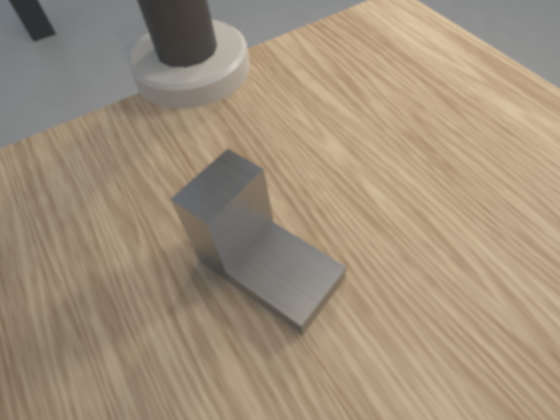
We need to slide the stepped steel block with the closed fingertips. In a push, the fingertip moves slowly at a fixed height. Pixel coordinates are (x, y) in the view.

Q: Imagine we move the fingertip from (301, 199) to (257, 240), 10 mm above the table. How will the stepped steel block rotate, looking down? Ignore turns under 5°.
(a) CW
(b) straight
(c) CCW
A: b
